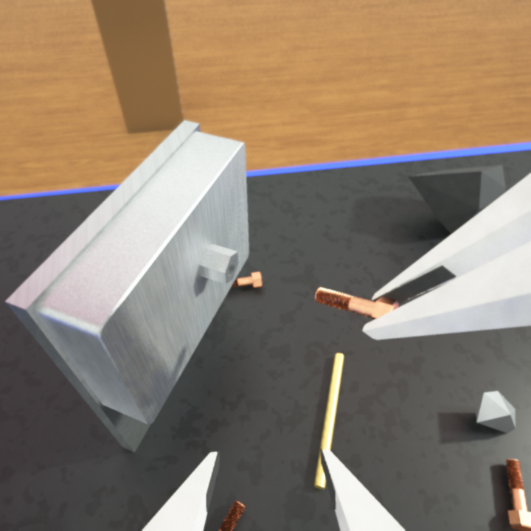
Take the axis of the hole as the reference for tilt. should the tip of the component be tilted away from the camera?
no
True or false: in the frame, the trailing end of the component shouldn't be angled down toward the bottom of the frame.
False
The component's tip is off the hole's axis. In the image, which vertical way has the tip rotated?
Down
